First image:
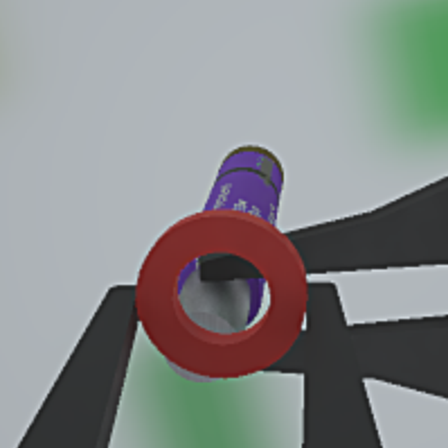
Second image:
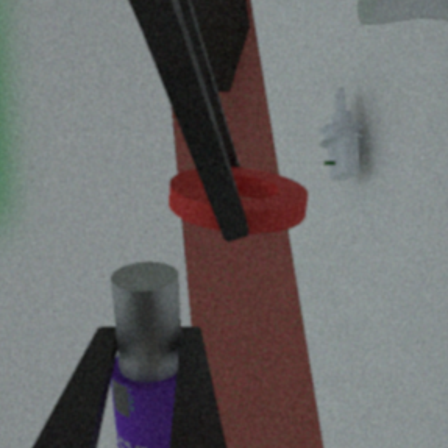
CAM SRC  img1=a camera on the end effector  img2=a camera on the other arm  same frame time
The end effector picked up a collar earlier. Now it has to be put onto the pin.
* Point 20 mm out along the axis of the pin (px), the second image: x=139, y=198
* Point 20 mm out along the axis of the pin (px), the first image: x=187, y=398
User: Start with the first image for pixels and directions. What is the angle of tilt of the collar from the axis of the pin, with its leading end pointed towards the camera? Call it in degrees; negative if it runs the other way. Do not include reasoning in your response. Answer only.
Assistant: -5
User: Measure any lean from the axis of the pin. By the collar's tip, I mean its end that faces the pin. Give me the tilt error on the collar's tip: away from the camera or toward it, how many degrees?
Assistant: Away from the camera, 5°
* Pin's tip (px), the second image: x=145, y=275
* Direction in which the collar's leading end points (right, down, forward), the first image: [-0.02, -0.23, 0.97]
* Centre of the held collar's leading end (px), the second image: x=237, y=208
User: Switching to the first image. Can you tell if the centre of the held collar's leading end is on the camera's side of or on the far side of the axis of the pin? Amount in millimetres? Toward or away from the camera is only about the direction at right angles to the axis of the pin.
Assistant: Camera's side, 24 mm
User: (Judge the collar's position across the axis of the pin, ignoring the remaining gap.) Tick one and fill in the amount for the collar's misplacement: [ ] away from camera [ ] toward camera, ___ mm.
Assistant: Toward camera, 24 mm
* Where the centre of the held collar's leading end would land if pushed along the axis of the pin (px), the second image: x=237, y=290
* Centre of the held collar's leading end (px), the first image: x=224, y=289
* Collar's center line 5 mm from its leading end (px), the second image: x=239, y=187
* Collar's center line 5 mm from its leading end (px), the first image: x=221, y=298
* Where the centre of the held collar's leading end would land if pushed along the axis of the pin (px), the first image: x=236, y=247
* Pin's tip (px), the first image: x=201, y=347
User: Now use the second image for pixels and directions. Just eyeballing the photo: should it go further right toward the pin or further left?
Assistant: It should go further left.
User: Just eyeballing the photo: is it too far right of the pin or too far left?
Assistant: It's too far right.
